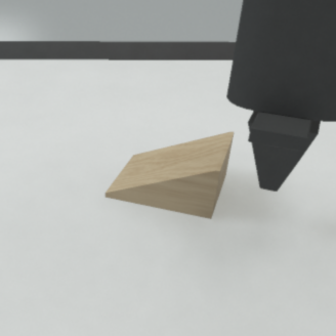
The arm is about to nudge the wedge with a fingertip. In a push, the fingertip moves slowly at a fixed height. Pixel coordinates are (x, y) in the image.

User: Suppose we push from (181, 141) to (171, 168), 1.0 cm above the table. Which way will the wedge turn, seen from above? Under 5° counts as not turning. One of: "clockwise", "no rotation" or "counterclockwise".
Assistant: counterclockwise
